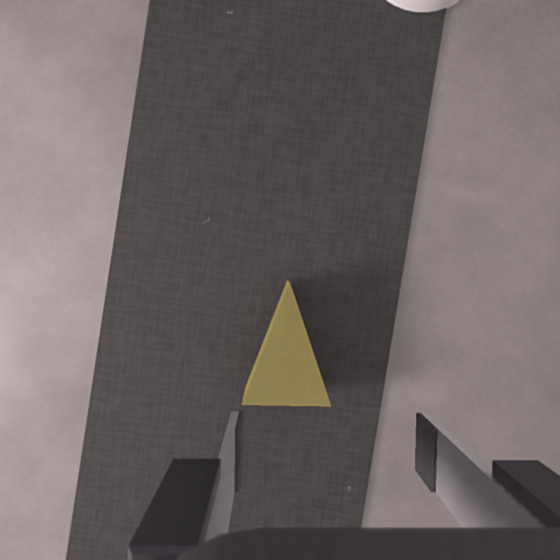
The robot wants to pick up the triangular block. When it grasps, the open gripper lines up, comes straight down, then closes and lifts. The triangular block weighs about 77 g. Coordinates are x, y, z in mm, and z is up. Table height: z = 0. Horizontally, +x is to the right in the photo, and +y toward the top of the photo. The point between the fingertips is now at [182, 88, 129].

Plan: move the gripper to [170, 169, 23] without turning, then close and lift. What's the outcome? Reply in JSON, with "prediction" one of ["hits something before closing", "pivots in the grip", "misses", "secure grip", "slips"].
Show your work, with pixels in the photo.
Open fingertips: [236, 251] and [341, 253]
Their height above the table: 23 mm
Way in: clear.
Between the pads: nothing. They close 7 mm to the side of it.
Answer: {"prediction": "misses"}

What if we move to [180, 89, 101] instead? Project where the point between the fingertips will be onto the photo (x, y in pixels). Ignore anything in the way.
[317, 412]

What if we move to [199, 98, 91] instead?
[352, 389]

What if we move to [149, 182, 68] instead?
[254, 224]

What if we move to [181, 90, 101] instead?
[318, 411]

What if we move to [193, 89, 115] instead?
[351, 425]

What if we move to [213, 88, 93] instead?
[380, 408]

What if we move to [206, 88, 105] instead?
[373, 418]

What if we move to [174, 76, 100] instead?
[303, 440]
